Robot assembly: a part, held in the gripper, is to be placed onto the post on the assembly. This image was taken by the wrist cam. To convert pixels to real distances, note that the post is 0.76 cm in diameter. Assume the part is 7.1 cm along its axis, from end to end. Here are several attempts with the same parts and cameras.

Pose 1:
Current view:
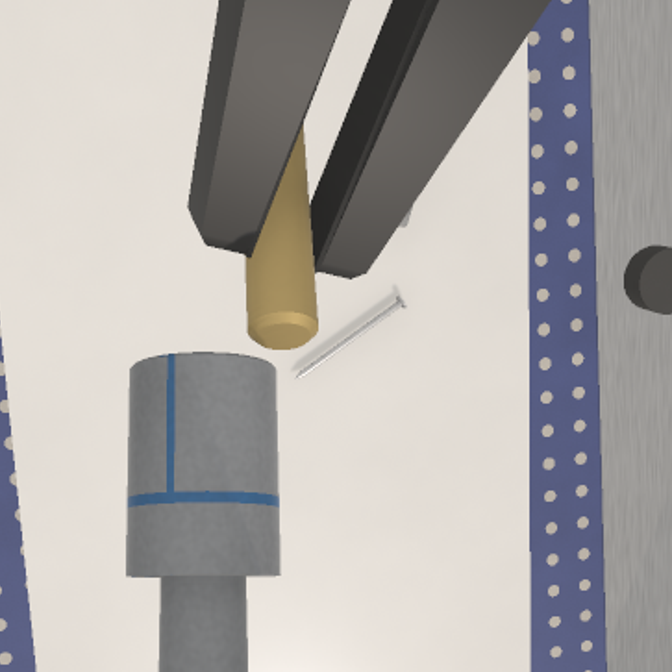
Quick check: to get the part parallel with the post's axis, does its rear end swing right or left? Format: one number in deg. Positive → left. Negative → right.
-1
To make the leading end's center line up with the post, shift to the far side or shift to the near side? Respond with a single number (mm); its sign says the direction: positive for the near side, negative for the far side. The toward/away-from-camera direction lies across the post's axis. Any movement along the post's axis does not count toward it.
+2.7
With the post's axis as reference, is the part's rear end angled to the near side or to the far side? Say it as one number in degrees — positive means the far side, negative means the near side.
+15
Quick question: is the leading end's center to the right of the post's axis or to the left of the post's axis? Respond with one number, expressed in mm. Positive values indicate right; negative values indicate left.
-8.7
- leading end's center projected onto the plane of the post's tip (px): [202, 351]

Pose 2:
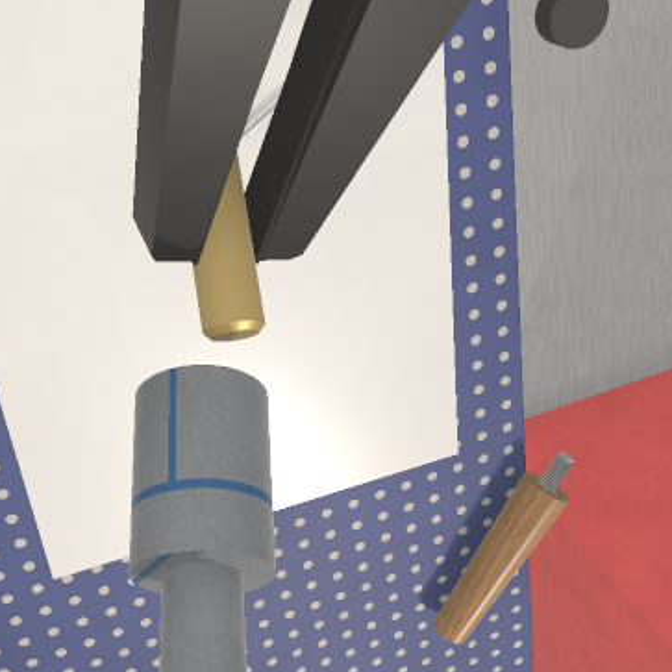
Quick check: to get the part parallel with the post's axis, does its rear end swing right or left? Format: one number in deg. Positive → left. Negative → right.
-7
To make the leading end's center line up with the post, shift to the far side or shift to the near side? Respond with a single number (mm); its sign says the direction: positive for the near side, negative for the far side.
+1.1
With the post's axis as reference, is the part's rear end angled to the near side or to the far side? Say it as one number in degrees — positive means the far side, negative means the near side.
-20
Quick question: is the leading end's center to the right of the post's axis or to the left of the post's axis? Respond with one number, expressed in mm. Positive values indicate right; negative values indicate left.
-5.0
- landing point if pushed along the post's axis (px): [194, 343]

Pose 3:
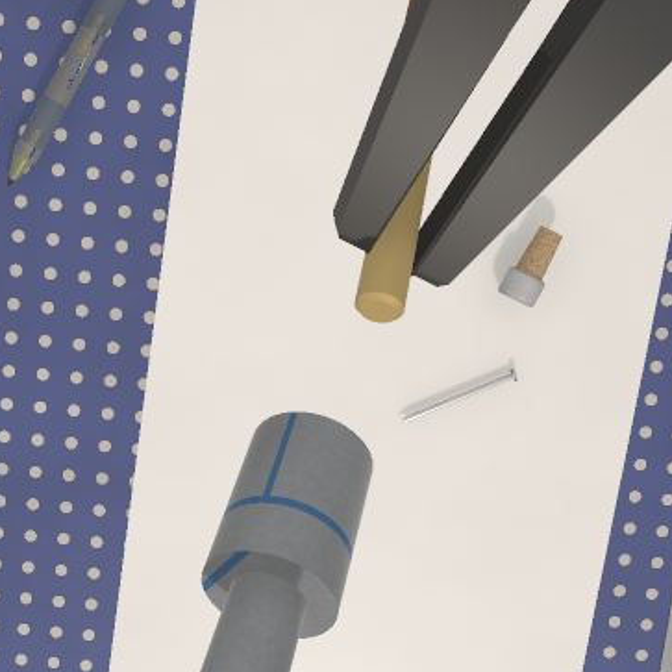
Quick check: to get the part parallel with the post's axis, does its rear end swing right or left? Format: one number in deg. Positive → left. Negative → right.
-3
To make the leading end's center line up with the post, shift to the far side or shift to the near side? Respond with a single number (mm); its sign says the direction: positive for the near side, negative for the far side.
-10.0
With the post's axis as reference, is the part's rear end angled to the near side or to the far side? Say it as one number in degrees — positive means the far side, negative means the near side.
-15
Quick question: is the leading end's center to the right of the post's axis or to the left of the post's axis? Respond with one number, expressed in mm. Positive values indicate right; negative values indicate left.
-4.9
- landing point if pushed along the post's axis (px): [353, 266]

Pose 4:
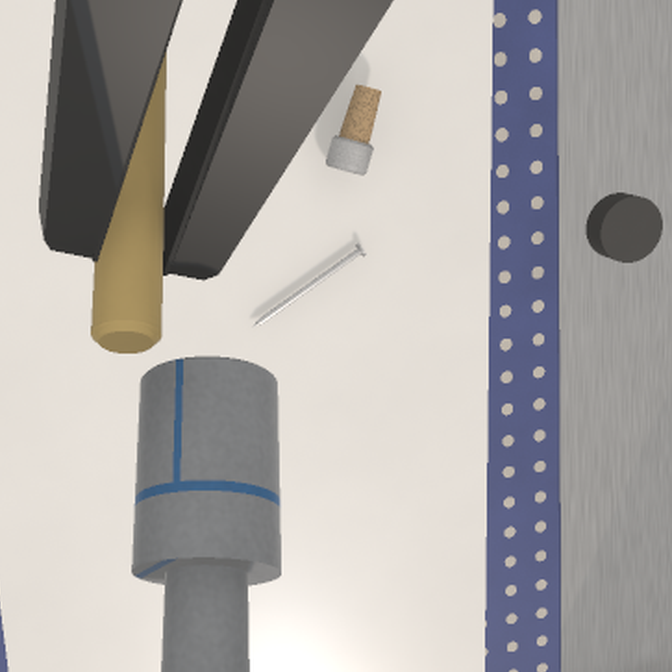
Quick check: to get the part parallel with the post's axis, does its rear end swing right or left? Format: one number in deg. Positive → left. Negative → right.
-1
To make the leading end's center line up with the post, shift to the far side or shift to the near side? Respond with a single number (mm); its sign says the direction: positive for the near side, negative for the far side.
+8.6
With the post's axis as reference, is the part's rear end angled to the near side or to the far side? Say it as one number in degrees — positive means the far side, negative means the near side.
0
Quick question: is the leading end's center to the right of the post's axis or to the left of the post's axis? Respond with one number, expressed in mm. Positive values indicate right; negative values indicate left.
+9.2
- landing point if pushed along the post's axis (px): [209, 374]

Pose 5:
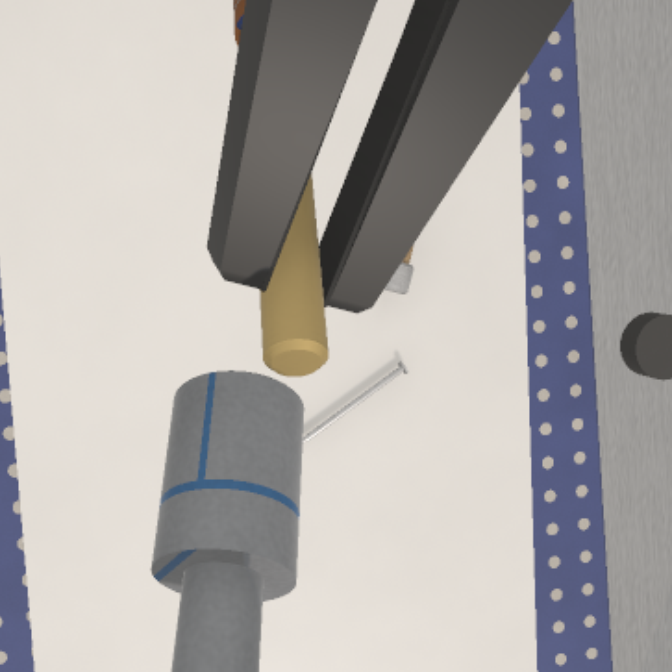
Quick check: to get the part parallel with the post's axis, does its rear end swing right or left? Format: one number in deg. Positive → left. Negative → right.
-6
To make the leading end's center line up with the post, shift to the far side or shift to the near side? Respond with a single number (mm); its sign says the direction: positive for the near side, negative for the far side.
+7.1
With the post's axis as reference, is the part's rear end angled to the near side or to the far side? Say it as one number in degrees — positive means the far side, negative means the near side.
-1
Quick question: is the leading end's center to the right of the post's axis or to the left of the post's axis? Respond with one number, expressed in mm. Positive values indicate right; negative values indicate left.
-7.0
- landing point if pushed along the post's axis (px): [238, 397]

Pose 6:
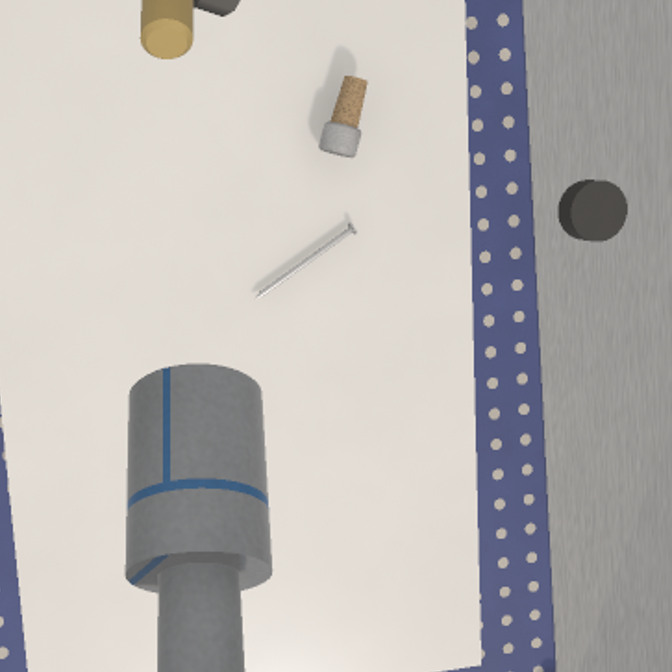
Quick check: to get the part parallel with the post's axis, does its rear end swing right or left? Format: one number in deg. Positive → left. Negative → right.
+1
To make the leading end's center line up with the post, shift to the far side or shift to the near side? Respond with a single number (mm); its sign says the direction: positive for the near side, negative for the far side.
+4.9
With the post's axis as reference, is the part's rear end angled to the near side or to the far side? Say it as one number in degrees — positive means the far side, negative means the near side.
0
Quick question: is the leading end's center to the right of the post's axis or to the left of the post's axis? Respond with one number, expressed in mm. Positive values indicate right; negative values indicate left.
+4.0
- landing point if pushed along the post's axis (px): [193, 69]
